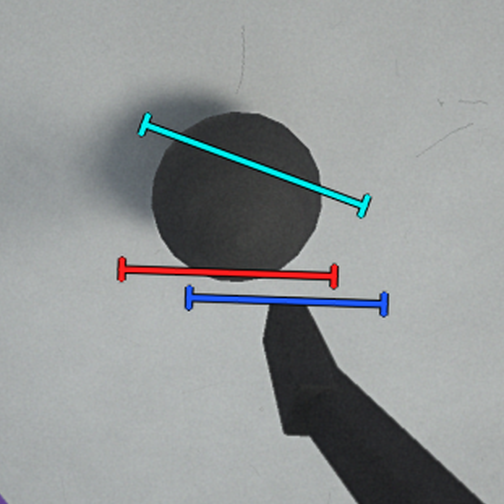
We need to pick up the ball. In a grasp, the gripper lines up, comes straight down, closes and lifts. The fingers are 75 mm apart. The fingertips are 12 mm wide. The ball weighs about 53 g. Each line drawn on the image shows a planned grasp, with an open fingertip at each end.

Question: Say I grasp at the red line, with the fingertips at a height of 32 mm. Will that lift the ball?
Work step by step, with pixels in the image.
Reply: Open fingertips: (121, 269) and (334, 276)
Way in: clear.
The fingers overlap it by 13 mm from their tips.
They only catch its edge, so the first finger pushes it aside.
Answer: No.
